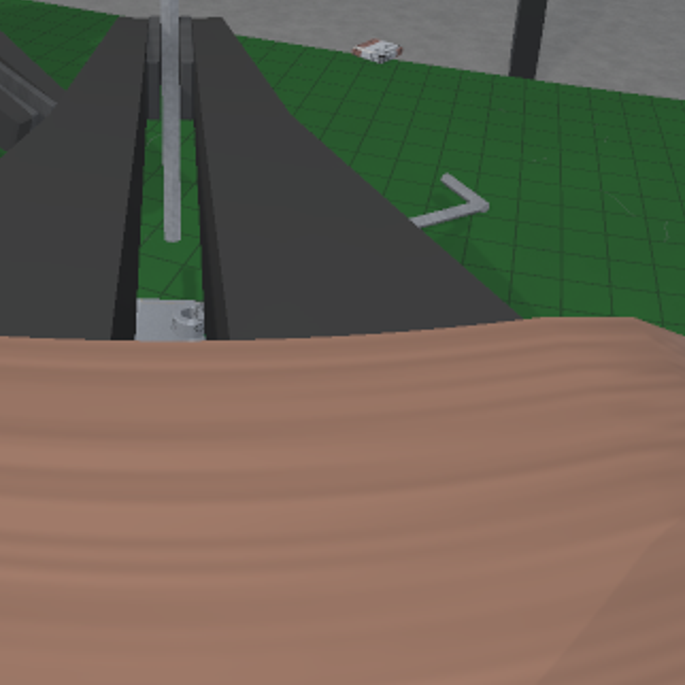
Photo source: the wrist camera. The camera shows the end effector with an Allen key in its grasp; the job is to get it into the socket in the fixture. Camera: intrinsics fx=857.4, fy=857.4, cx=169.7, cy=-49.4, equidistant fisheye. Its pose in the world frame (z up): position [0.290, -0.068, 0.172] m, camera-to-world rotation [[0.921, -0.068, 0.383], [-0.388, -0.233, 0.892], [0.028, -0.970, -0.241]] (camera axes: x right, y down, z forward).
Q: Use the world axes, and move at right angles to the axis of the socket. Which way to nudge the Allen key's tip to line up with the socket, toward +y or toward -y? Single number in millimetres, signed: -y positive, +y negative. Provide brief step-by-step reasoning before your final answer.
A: Move to the right ≈ 4.6 mm, along [0.91, -0.42, 0.00]
Move away from the viewer ≈ 11.6 mm, along [0.42, 0.91, 0.00]
y: 4.6 × -0.42 + 11.6 × 0.91 = 8.6 mm
Final answer: -8.6
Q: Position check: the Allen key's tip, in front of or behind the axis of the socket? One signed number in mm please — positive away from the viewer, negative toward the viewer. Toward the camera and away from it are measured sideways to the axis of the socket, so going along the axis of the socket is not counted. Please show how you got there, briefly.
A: Lower end at (172, 239), socket at (190, 312)
Gap along the axis ≈ 28.7 mm
Pushed straight in, it lands at (168, 342)
Its miss has a component of 30.8 px toward the viewer
Scale that way ≈ 2.65 px/mm
Offset = 30.8 / 2.65 = 11.6 mm
Final answer: -11.6
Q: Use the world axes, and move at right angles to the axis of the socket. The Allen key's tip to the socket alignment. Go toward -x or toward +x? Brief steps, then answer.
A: Move to the right ≈ 4.6 mm, along [0.91, -0.42, 0.00]
Move away from the viewer ≈ 11.6 mm, along [0.42, 0.91, 0.00]
x: 4.6 × 0.91 + 11.6 × 0.42 = 9.1 mm
Final answer: +x
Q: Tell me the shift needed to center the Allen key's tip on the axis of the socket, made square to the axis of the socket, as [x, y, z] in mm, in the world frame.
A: [9.1, 8.6, 0.0]
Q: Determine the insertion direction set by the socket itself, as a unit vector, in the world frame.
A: [0.00, 0.00, -1.00]
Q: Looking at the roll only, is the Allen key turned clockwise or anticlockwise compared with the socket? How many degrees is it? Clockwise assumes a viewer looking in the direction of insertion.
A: Hard to tell from this view: somewhere between 40° clockwise and 9° anticlockwise. I'd look again from closer, or from another side.
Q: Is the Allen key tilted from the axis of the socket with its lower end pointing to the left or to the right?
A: Right
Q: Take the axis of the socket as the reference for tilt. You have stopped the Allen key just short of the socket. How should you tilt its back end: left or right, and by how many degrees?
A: Right, 3°
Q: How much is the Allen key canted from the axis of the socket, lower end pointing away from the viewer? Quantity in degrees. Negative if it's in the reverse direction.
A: -10
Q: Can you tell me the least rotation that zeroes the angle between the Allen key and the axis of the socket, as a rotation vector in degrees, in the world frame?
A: [10, -2, 0]
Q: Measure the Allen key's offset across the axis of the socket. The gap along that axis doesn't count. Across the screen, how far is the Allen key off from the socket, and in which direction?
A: 4.6 mm to the left
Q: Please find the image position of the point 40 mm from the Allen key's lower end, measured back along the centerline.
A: (170, 52)
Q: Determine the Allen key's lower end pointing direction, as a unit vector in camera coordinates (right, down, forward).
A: [0.01, 1.00, 0.07]
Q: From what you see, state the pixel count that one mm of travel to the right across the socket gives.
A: 4.2
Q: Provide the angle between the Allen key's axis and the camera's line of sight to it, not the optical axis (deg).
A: 67°
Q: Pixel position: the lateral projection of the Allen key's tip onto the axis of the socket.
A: (195, 211)
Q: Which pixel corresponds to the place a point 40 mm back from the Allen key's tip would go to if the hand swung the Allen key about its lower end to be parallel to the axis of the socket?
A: (178, 62)
